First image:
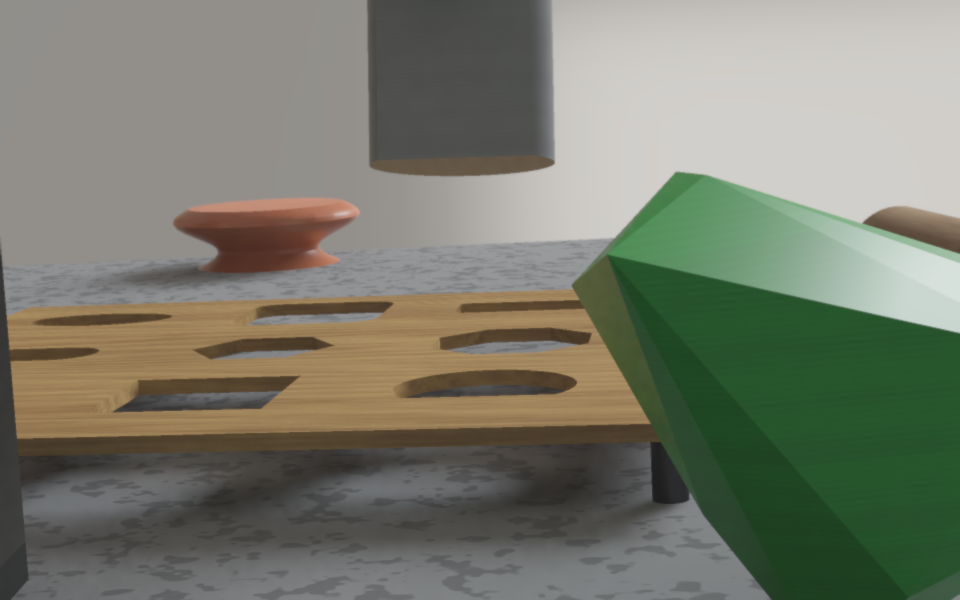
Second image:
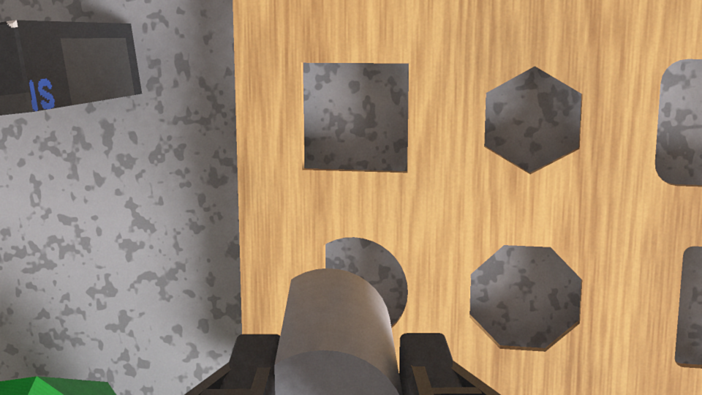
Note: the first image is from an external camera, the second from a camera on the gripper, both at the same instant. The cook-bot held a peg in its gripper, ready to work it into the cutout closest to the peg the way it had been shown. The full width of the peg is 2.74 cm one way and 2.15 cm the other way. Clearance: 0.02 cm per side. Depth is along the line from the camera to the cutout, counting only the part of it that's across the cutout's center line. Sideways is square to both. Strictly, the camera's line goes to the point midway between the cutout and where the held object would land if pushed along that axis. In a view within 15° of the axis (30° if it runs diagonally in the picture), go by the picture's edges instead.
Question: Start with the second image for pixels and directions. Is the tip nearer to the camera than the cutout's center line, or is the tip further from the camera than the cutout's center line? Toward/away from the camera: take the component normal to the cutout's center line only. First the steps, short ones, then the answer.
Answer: The second image: tip at (327, 328), cutout at (354, 289)
The first image: tip at (462, 164), cutout at (484, 386)
Let g be the gap along the axis, d the offset away from the second image's camera, and s the offset to the right in the second image
s ≈ -0.8 mm
In the second image it looks 10.2 mm out along the axis: 0.35 g + 0.94 d + 0.01 s = 10.2
In the first image it looks 32.6 mm out along the axis: 0.98 g - 0.1 d + 0.15 s = 32.6
Solving: g = 33.2 mm, d = -1.5 mm
Final answer: nearer
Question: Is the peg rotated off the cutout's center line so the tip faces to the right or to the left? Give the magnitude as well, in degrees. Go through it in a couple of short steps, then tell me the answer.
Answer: Tip at (327, 328)
30 mm back along its center line: (325, 388)
If it were straight, that would be at (294, 385)
The difference has a component of 28.1 px to the right
At about 5.51 px/mm, that's 28.1 / 5.51 = 5.1 mm
Its back end leans asin(5.1 / 30) = 10° that way, so its tip points to the left
Final answer: 10° left
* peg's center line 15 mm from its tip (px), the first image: (460, 63)
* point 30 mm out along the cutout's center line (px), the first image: (474, 185)
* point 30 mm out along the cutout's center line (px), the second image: (331, 330)
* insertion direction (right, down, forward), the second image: [0.17, -0.19, 0.97]
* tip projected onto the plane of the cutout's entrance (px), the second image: (353, 283)
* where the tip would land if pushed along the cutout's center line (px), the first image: (473, 386)
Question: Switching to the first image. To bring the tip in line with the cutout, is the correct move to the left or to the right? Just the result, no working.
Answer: right
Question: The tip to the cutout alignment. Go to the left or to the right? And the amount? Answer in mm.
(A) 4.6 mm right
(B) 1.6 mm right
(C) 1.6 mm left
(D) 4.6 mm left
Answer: B
